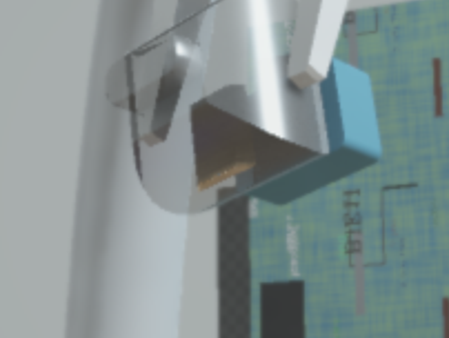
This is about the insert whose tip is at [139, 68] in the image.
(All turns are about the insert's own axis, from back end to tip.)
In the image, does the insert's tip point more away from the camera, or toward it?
toward

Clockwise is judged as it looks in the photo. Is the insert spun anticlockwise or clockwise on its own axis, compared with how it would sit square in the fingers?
anticlockwise

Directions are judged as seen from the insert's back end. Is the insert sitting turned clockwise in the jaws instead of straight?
yes
